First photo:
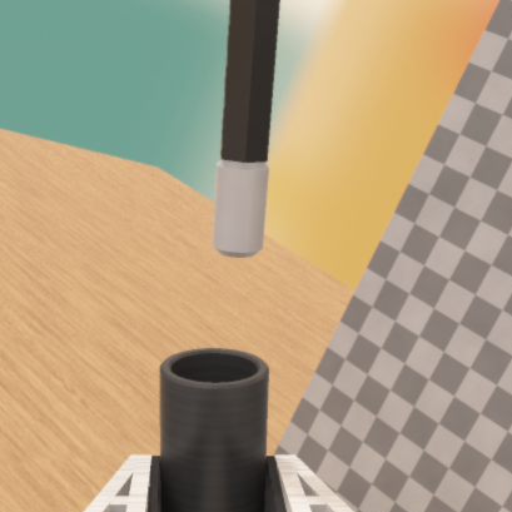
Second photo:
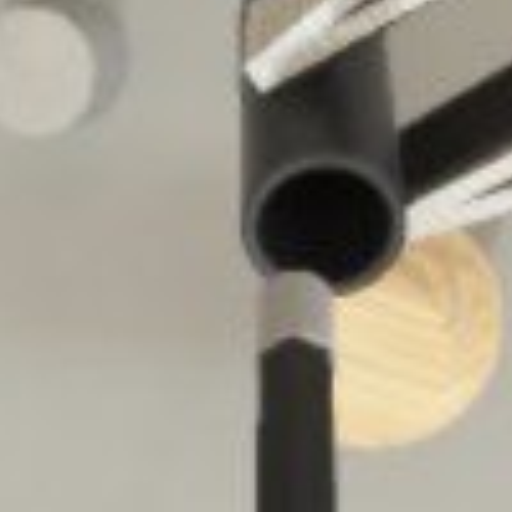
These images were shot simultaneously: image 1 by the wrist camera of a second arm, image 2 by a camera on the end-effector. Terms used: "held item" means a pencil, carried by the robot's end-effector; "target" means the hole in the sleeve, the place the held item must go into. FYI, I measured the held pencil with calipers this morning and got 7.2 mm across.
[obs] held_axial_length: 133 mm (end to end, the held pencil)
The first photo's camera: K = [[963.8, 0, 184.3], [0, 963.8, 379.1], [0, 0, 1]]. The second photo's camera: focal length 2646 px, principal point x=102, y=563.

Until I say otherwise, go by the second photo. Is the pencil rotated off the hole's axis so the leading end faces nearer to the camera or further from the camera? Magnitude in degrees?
Further, 3°
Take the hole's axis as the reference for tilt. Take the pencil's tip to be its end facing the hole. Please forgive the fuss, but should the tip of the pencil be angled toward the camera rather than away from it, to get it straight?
Yes
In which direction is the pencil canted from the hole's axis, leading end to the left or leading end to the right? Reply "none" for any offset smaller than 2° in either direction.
none
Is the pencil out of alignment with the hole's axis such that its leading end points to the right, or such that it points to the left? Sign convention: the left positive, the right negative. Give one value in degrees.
-1
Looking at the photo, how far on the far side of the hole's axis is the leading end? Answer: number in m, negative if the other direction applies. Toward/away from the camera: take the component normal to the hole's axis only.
-0.0017
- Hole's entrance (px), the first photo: x=214, y=365
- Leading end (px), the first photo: x=237, y=252
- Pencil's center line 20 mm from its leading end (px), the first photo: x=247, y=107
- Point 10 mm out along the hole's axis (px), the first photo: x=215, y=300
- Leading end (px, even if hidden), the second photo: x=294, y=300
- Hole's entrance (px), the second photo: x=324, y=228
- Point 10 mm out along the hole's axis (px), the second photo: x=327, y=279
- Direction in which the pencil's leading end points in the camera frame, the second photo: [0.05, -0.55, 0.84]
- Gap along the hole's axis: 0.0164 m
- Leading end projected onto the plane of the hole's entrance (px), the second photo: x=290, y=214
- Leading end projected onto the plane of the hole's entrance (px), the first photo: x=234, y=361
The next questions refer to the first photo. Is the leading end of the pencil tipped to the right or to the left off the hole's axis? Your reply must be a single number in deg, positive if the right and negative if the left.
-3
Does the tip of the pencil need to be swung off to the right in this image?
Yes.
